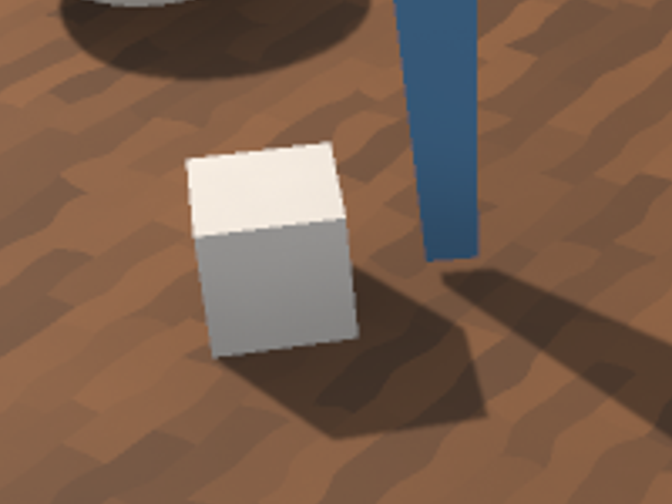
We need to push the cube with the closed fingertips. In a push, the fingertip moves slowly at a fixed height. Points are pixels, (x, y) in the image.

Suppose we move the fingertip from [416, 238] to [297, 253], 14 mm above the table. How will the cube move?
It slides along with almost no turn.
